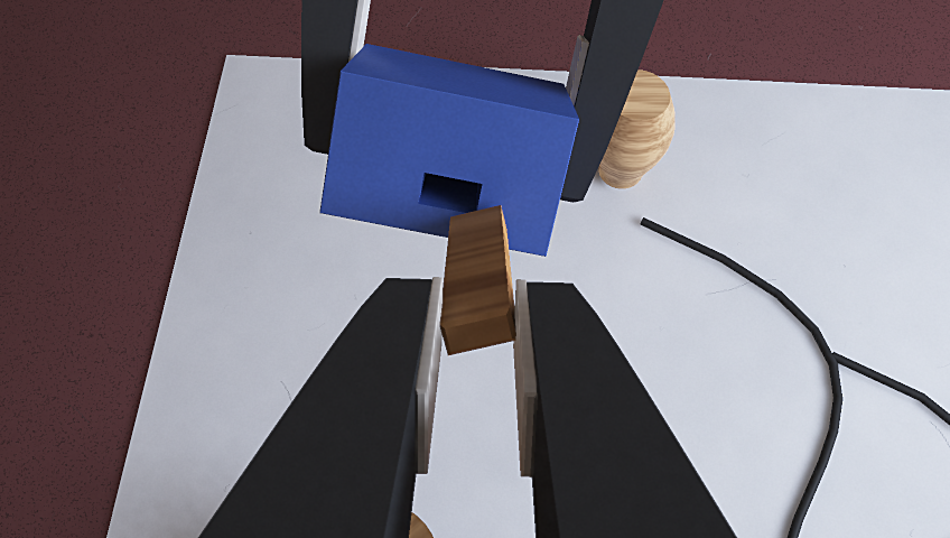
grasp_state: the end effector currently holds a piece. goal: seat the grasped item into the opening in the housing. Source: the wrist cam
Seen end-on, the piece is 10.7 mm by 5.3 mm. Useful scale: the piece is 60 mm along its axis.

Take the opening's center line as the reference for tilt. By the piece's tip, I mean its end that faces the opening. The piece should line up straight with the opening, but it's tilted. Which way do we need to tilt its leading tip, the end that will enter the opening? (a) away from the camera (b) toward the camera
b

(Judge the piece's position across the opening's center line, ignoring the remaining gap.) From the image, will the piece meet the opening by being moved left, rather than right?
Yes

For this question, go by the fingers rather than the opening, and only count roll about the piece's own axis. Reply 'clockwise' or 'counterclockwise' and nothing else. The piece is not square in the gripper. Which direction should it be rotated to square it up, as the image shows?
clockwise

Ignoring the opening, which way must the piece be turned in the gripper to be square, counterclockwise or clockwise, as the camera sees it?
It must be turned clockwise in the gripper.

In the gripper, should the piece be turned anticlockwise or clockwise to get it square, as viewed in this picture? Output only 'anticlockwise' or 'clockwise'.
clockwise

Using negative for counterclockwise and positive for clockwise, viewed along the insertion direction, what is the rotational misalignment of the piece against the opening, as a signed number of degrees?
-25°

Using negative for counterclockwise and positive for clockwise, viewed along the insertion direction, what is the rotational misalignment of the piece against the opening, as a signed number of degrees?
-25°

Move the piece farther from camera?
No

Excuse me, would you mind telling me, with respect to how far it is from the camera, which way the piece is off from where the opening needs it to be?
Too far from the camera
